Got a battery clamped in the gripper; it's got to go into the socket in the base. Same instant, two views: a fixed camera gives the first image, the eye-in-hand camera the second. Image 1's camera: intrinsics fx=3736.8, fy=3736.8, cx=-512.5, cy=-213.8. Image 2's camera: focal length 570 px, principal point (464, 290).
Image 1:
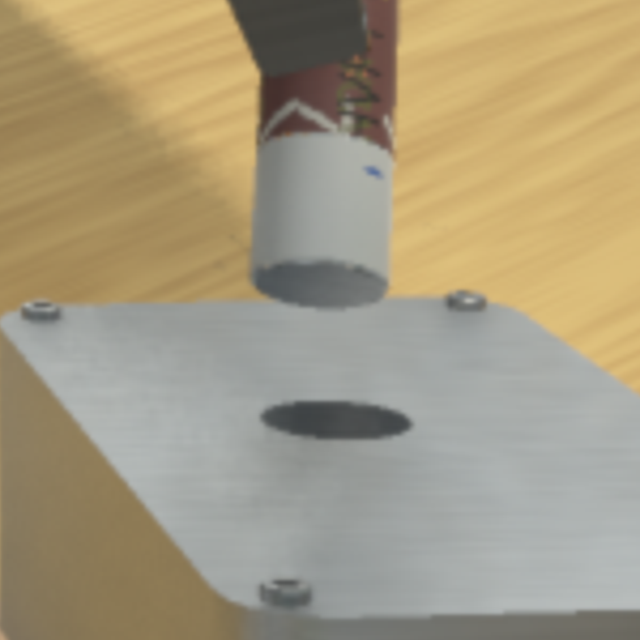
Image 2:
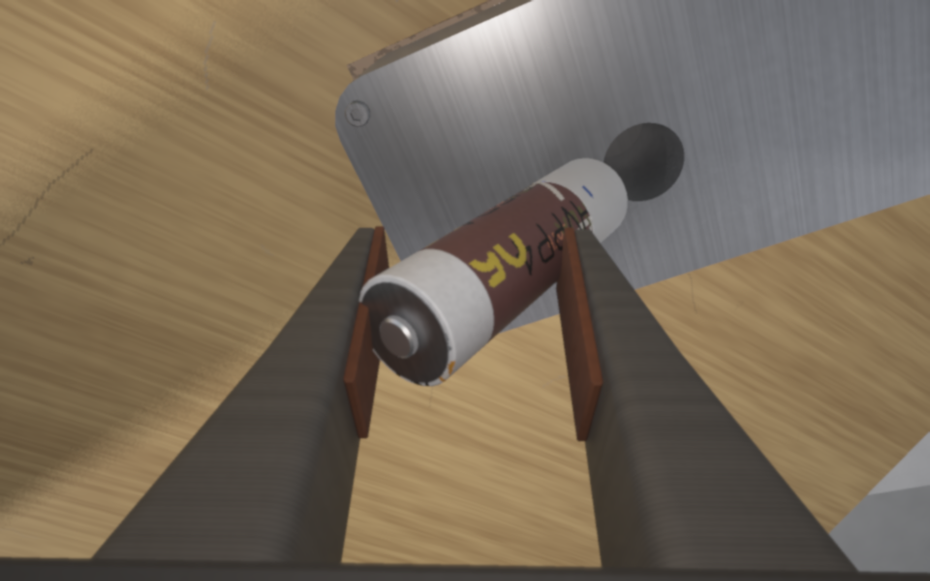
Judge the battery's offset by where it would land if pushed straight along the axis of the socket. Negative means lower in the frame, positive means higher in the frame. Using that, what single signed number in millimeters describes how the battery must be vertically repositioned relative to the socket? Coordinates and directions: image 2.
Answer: +3 mm
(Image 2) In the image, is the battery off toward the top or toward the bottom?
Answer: Bottom
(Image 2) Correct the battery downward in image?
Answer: No
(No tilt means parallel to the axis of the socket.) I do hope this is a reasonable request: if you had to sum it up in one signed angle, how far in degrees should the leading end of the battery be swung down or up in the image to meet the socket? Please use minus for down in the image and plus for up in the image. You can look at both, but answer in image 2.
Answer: -2°
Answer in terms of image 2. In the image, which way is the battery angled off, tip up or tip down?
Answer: Tip up
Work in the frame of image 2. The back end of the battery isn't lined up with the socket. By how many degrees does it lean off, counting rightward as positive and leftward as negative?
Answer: -34°
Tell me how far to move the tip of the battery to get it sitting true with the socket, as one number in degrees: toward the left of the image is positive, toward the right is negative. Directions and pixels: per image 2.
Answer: 34°
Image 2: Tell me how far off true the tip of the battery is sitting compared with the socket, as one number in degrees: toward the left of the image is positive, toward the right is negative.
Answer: -34°
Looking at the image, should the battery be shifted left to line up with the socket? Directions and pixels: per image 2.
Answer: No
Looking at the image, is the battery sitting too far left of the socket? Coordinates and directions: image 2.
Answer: Yes
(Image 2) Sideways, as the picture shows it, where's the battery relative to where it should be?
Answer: Too far left
